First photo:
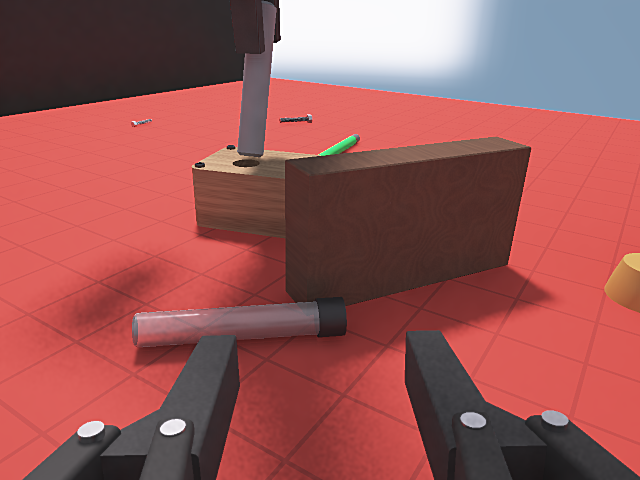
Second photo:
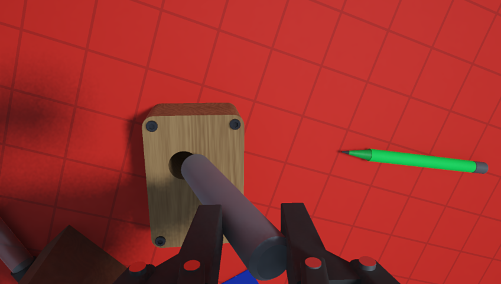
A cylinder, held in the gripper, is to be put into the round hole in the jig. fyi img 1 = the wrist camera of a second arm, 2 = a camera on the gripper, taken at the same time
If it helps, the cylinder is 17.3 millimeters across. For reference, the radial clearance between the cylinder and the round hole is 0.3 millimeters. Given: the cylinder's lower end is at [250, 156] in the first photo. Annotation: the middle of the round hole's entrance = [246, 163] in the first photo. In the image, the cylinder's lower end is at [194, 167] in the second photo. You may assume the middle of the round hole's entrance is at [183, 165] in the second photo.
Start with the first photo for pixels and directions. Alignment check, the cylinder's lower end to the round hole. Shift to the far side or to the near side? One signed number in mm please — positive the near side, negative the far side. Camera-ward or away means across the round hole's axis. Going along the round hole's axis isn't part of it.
5.8
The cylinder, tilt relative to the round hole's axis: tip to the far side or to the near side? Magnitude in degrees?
near side, 15°
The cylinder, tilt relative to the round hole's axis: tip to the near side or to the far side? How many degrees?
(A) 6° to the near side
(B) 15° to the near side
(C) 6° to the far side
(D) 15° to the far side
B
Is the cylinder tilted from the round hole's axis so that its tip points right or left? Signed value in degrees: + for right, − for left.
-7
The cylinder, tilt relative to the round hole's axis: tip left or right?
left
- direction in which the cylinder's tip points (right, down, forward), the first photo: [-0.11, 0.98, 0.15]
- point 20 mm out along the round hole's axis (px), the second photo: [182, 178]
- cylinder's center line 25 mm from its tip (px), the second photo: [208, 183]
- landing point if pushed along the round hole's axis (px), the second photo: [194, 165]
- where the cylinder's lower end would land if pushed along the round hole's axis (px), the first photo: [250, 160]
